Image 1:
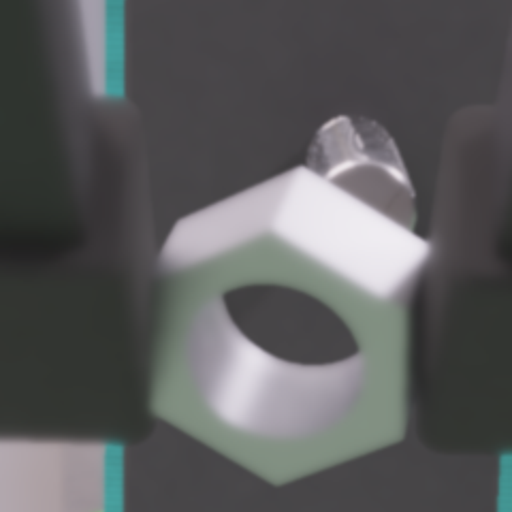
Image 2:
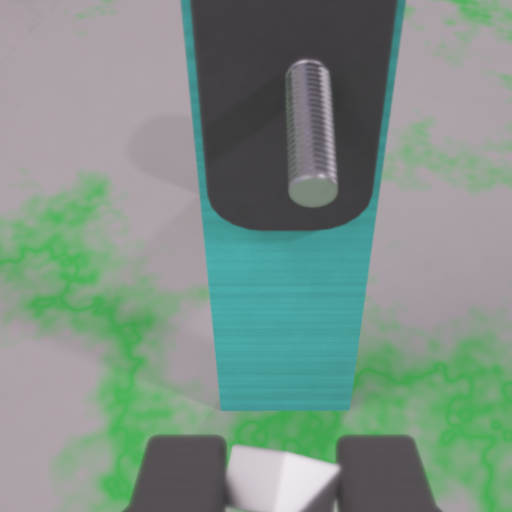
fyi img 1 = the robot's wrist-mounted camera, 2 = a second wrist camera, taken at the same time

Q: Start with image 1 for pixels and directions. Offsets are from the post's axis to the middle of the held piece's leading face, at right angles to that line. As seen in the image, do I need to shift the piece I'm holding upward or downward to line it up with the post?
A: downward

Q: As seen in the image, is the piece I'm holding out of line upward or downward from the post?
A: upward

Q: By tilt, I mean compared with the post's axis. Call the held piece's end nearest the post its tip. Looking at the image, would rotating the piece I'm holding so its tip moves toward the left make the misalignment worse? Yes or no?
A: No

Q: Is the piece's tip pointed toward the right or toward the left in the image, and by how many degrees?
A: Toward the right, 12°

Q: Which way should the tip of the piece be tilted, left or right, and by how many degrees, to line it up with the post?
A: Left, 12 degrees

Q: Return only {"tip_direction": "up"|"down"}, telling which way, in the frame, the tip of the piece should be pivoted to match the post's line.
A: {"tip_direction": "down"}

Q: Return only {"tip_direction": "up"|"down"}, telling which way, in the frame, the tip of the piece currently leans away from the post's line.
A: {"tip_direction": "up"}

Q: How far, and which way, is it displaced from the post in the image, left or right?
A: 4.8 mm left

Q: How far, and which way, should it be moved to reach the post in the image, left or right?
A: 4.8 mm right
